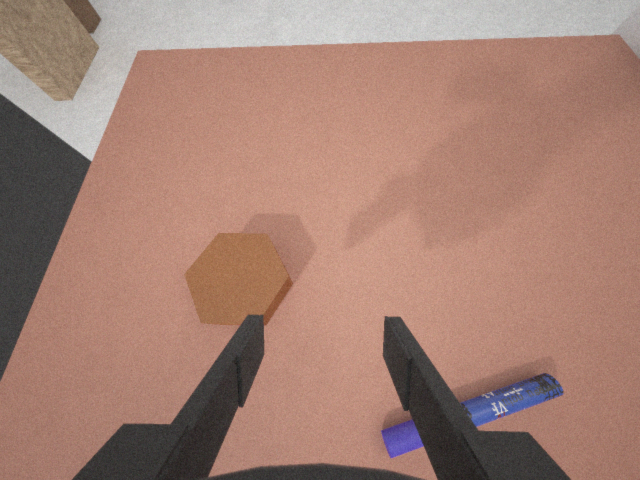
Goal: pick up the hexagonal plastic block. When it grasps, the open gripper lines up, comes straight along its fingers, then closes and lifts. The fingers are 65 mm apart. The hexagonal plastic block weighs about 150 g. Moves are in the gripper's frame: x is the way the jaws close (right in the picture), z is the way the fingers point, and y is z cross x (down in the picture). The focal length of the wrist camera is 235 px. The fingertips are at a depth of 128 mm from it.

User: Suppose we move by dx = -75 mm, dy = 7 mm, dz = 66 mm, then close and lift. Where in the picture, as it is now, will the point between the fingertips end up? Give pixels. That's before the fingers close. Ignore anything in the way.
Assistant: [233, 298]

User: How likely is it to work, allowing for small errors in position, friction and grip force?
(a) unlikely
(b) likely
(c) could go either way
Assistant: a

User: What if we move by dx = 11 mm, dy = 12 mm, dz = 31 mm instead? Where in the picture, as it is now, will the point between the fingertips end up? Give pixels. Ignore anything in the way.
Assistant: [339, 327]

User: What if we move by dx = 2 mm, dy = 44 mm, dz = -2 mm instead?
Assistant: [325, 410]

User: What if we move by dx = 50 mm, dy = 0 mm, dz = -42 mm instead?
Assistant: [459, 399]

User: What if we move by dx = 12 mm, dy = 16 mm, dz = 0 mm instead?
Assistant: [344, 362]

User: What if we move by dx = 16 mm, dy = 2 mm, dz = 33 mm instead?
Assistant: [347, 311]

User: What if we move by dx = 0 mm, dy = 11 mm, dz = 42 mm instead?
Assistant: [323, 317]

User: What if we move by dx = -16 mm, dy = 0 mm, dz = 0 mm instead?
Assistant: [294, 334]
